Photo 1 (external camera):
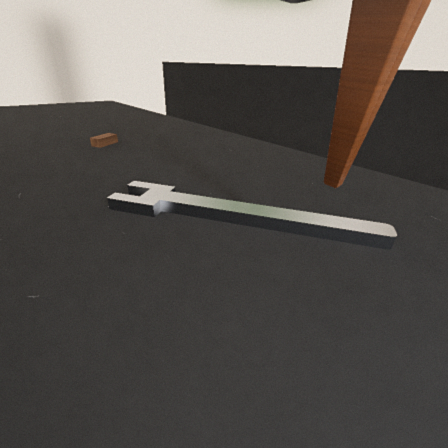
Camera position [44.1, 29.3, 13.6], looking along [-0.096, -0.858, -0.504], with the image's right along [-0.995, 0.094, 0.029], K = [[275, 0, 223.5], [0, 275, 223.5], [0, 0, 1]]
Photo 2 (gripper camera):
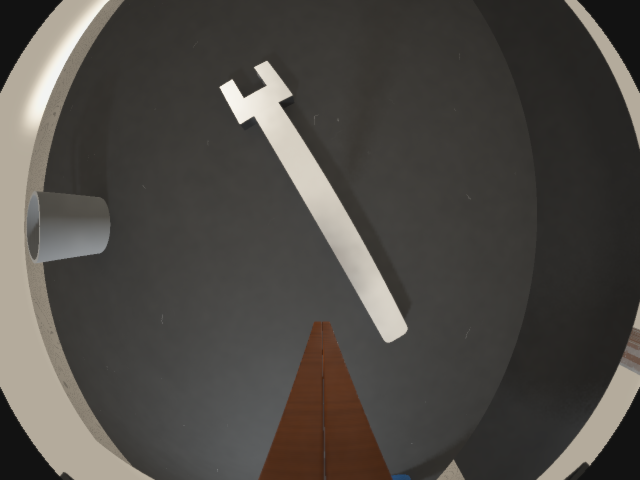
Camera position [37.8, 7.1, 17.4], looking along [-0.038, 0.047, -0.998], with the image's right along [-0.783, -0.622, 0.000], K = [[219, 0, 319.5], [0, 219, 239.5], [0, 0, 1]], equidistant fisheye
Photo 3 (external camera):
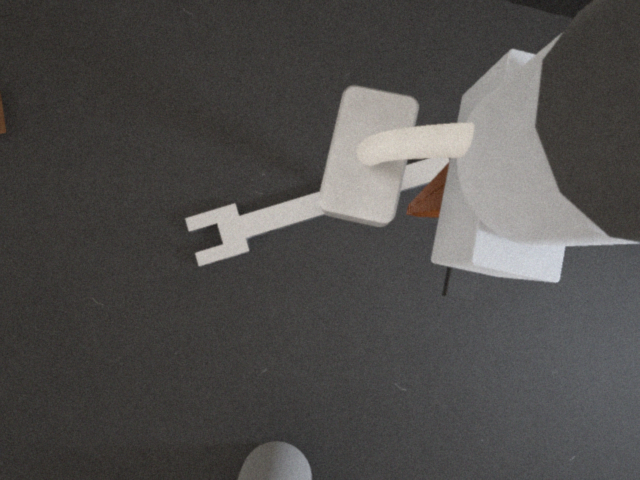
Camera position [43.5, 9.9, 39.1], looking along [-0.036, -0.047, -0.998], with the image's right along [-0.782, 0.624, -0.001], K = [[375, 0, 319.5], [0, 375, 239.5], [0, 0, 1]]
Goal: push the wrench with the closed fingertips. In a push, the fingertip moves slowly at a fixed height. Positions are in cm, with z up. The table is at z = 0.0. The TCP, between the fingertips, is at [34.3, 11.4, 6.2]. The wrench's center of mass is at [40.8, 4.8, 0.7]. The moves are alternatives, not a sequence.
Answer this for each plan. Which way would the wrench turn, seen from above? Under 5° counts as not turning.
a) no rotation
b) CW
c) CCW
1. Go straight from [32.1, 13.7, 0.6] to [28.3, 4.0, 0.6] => c
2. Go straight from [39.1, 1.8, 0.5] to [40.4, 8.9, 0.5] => b
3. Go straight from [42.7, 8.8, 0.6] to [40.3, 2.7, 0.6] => b
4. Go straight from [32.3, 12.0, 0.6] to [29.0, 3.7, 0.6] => c
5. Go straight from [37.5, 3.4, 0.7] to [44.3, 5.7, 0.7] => a
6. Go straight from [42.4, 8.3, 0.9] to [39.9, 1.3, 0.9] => b
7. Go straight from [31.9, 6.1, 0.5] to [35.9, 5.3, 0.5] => a
